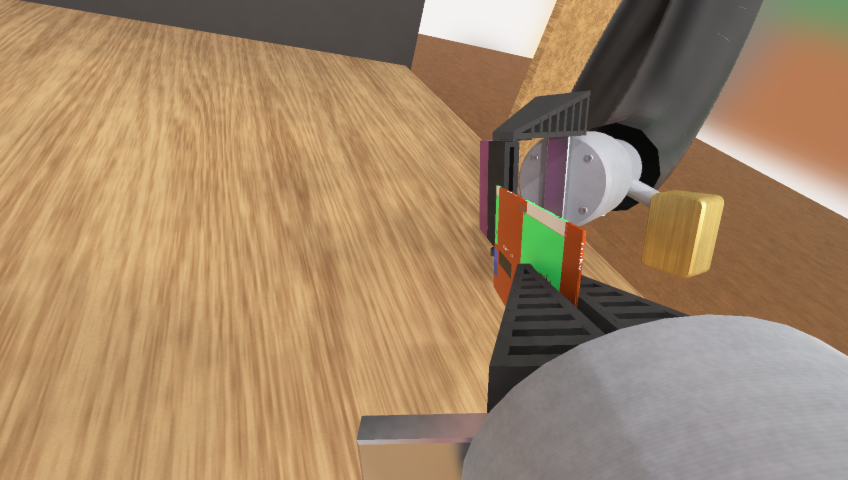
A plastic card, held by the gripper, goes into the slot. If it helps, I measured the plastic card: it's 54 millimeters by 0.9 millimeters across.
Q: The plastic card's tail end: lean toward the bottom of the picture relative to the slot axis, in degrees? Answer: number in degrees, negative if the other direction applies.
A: 0
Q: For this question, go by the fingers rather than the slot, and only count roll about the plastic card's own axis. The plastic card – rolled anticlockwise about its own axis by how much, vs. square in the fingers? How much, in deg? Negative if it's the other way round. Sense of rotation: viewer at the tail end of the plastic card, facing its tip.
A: 0
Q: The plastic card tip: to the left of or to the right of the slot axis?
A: Left
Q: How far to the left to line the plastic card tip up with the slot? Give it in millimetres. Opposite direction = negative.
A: -8.5
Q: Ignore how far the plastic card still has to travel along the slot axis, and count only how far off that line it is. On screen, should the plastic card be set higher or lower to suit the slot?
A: higher
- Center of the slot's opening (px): (510, 201)
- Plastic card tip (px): (495, 237)
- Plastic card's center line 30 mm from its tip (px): (513, 257)
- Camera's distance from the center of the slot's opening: 18.5 cm
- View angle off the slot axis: 20°
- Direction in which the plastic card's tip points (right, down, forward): [-0.07, -0.29, 0.95]
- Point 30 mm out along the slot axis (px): (530, 214)
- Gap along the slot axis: 7.2 mm
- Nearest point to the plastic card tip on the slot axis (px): (514, 204)
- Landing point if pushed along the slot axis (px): (492, 234)
